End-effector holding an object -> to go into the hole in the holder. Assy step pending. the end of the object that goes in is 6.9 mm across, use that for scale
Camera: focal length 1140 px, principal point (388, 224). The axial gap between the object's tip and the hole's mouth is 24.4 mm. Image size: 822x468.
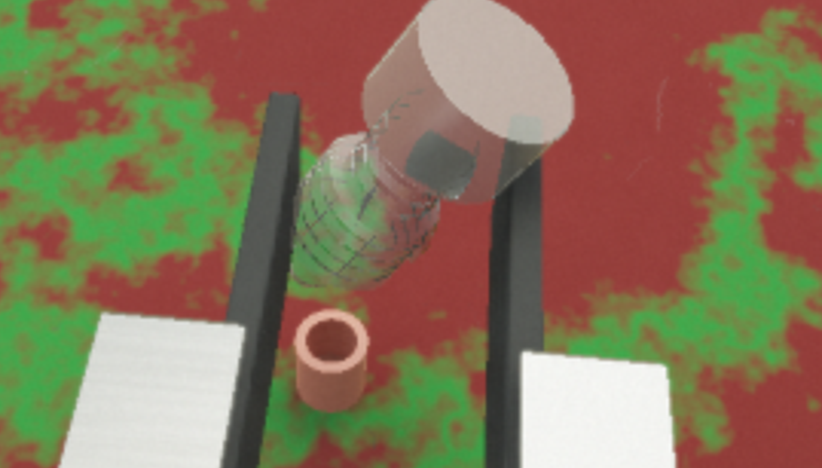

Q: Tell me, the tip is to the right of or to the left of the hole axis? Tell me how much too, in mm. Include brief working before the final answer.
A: Tip at (304, 273), hole at (331, 340)
Gap along the axis ≈ 24.4 mm
Pushed straight in, it lands at (305, 367)
Its miss has a component of 26.5 px to the left
Scale that way ≈ 6.64 px/mm
Offset = 26.5 / 6.64 = 4.0 mm
So: 4.0 mm left
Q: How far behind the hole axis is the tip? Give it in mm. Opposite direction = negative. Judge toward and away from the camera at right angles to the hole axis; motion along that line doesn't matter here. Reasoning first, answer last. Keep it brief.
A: Tip at (304, 273), hole at (331, 340)
Gap along the axis ≈ 24.4 mm
Pushed straight in, it lands at (305, 367)
Its miss has a component of 26.7 px toward the viewer
Scale that way ≈ 5.71 px/mm
Offset = 26.7 / 5.71 = 4.7 mm
So: -4.7
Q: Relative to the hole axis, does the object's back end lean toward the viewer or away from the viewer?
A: Toward
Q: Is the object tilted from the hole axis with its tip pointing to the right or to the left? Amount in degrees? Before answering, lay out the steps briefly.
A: Tip at (304, 273)
30 mm back along its center line: (422, 147)
If it were straight, that would be at (302, 118)
The difference has a component of 120.6 px to the right
At about 8.84 px/mm, that's 120.6 / 8.84 = 13.6 mm
Its back end leans asin(13.6 / 30) = 27° that way, so its tip points to the left
So: 27 deg left
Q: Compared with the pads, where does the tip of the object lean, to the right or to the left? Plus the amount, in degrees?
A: 27 deg left
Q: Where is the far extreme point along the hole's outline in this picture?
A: (331, 318)
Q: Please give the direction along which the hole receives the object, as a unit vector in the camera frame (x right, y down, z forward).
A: [-0.05, 0.61, 0.79]
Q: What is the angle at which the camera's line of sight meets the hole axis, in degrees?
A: 32
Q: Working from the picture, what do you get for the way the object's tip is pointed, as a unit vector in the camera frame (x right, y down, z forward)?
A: [-0.50, 0.51, 0.70]
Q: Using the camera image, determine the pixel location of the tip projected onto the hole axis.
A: (334, 245)
